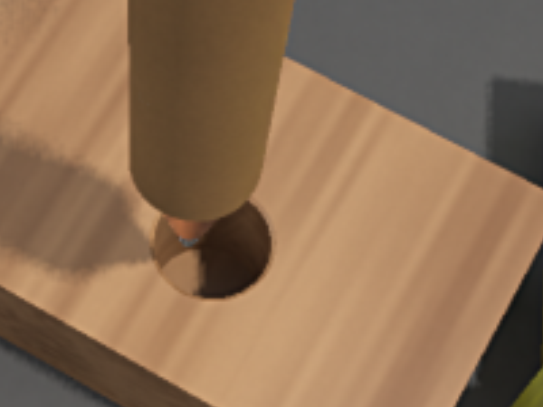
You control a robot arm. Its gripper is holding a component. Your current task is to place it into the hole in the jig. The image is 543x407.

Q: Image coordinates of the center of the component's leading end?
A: x=188, y=241

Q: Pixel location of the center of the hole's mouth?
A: x=212, y=241

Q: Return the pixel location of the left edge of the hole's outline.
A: x=154, y=234

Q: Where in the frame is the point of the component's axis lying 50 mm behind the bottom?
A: x=202, y=83

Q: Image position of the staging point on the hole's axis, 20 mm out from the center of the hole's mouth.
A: x=219, y=189

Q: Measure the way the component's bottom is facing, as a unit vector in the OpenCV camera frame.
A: [0.02, 0.37, 0.93]

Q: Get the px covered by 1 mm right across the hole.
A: 7.0

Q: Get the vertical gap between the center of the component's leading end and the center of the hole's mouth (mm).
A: 12 mm

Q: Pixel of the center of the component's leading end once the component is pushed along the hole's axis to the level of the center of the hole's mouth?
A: x=185, y=269

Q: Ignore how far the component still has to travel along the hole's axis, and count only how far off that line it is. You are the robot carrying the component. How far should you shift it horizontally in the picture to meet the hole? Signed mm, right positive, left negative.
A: +3 mm

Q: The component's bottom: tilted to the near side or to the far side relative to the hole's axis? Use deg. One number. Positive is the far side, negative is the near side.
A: 0

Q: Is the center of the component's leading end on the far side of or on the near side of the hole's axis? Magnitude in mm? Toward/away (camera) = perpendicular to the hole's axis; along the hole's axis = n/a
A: Near side, 5 mm

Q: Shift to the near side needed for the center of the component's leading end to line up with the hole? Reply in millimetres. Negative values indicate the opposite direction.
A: -5
